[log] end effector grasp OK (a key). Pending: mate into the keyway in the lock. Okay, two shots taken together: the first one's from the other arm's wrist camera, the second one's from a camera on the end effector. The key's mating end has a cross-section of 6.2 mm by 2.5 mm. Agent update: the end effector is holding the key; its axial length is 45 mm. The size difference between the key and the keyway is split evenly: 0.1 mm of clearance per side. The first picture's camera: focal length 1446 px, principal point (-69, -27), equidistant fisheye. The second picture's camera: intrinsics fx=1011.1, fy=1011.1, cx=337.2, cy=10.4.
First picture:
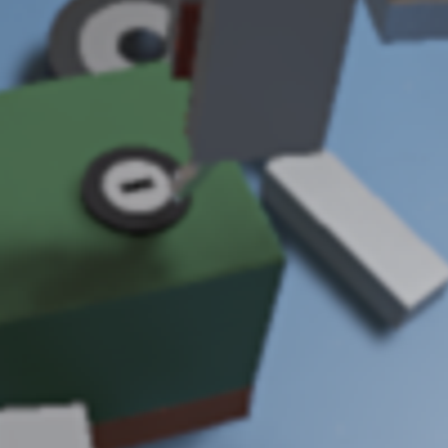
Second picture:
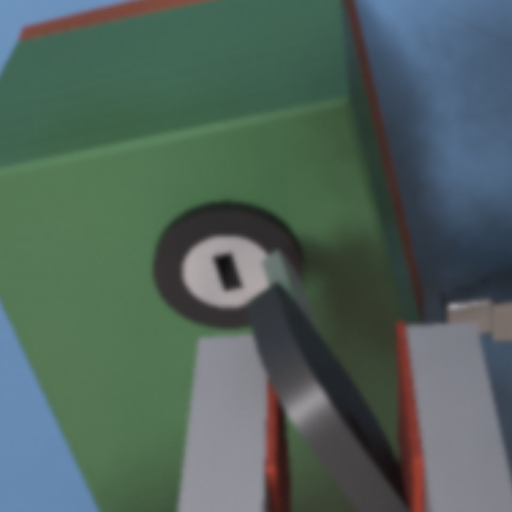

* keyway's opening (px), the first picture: (137, 186)
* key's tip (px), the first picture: (177, 193)
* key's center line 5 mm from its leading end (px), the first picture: (188, 178)
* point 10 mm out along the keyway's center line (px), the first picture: (141, 148)
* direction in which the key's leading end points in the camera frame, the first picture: [-0.26, 0.63, 0.73]
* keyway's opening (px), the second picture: (227, 272)
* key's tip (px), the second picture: (279, 264)
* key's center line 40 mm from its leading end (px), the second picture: (342, 437)
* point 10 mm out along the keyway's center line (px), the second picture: (223, 323)
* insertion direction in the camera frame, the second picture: [-0.04, -0.43, 0.90]
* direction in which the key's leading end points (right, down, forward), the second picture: [-0.20, -0.16, 0.97]
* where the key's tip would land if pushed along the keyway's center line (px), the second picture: (279, 236)
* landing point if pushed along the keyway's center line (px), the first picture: (174, 214)
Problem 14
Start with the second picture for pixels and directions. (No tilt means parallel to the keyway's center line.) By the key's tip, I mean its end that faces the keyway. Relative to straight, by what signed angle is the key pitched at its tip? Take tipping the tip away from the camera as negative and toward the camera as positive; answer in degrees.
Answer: -17°
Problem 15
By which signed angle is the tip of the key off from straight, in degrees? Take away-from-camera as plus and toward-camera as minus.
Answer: +17°
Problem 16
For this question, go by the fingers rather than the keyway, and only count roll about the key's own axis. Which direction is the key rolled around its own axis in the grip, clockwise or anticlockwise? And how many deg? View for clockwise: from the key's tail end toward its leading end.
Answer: anticlockwise, 30 degrees
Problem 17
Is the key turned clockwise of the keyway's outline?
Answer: No.
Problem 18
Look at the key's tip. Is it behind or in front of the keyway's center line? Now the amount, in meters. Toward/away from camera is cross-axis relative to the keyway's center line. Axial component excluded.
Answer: in front, 0.0065 m
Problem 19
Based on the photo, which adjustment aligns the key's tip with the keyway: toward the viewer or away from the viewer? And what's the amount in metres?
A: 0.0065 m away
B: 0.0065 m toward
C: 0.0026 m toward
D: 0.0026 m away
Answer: A
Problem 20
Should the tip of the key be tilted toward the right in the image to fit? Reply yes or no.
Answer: yes
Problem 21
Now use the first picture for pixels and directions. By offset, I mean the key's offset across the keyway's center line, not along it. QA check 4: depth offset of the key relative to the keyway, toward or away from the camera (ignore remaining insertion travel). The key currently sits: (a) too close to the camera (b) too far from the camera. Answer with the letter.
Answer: a
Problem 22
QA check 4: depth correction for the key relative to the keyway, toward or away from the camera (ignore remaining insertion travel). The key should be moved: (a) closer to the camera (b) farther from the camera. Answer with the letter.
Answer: b
